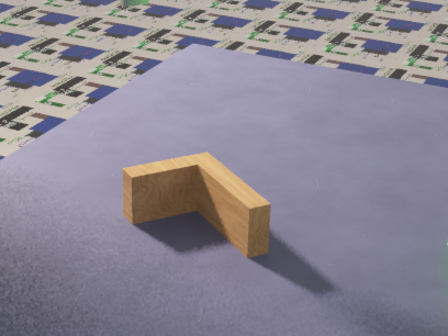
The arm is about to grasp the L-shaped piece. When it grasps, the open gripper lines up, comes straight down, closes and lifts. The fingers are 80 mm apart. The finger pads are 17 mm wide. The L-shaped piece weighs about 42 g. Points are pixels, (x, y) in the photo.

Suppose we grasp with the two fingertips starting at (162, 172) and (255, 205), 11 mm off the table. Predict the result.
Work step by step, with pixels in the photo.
Way in: clear.
The fingers overlap it by 23 mm from their tips.
They meet a corner or a slope.
That's too steep for friction to hold.
Answer: It slips out as the fingers close.
